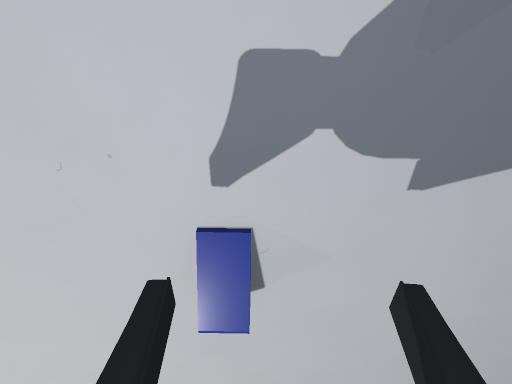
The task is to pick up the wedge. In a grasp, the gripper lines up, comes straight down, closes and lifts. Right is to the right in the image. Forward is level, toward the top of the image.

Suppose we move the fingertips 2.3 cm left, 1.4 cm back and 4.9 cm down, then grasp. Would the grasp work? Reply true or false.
false
